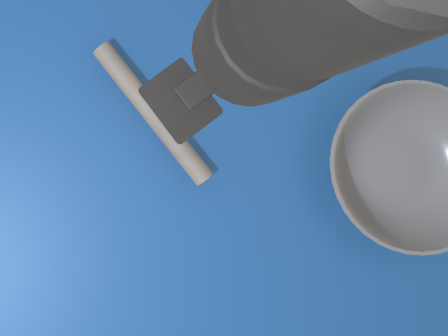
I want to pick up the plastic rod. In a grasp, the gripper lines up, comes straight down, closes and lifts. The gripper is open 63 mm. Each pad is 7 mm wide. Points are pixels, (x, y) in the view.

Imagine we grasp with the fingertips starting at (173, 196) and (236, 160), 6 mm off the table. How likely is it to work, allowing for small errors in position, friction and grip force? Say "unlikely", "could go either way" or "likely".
likely
